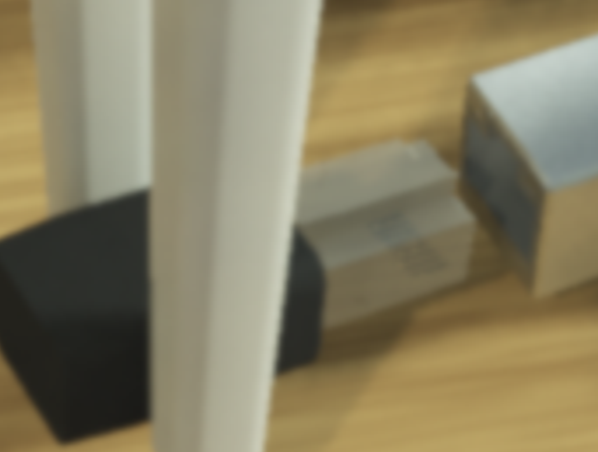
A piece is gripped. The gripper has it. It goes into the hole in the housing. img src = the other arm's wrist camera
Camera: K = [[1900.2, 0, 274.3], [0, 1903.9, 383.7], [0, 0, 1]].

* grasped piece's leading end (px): (433, 207)
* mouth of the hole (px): (499, 189)
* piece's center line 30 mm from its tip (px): (109, 315)
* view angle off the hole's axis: 68.3 degrees
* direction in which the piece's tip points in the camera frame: [0.87, -0.31, 0.38]
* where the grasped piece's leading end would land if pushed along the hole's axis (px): (506, 182)
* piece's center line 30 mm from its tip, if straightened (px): (98, 323)
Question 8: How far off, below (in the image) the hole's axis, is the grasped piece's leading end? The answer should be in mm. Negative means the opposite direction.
0
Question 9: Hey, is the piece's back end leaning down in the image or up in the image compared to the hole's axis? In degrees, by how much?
up, 0.5 degrees
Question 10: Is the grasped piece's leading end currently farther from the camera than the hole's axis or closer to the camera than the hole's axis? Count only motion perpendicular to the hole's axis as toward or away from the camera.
closer
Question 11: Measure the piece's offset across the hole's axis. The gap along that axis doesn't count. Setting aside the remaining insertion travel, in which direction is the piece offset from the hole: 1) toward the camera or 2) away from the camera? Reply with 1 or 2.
1
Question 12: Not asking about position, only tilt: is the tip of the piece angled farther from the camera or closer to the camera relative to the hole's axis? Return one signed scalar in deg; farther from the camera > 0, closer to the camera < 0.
8.6
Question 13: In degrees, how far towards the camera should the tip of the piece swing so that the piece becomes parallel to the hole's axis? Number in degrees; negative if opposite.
8.6
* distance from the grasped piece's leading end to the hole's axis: 2 mm
